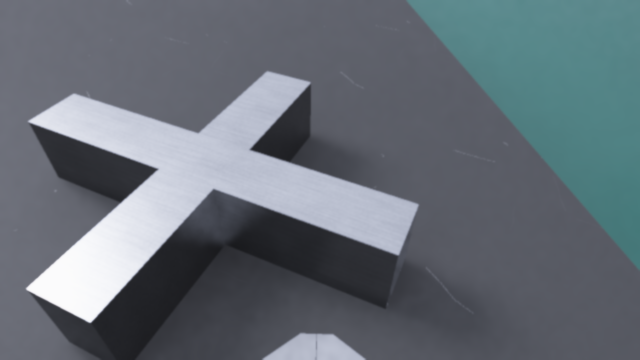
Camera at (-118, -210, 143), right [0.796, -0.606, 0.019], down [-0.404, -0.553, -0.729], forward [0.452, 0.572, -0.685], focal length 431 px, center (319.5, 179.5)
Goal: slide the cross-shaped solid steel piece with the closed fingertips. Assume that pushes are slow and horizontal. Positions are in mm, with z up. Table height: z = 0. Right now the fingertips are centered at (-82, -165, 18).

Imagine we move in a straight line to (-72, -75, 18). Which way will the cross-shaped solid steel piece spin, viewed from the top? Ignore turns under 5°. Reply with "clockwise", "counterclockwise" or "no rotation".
no rotation

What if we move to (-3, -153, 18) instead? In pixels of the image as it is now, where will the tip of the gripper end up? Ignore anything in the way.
(459, 214)

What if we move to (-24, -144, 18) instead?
(405, 224)
